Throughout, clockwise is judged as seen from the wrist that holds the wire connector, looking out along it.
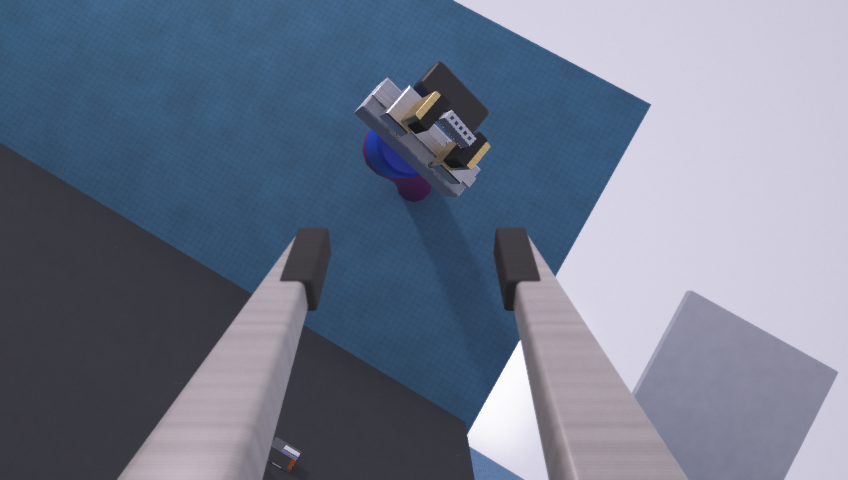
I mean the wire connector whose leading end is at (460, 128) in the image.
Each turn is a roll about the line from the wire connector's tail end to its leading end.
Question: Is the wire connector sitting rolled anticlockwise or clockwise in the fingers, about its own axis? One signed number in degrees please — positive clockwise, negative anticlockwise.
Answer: -4

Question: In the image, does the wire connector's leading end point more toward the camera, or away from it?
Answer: toward

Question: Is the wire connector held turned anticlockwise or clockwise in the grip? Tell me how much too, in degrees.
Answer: anticlockwise, 4°
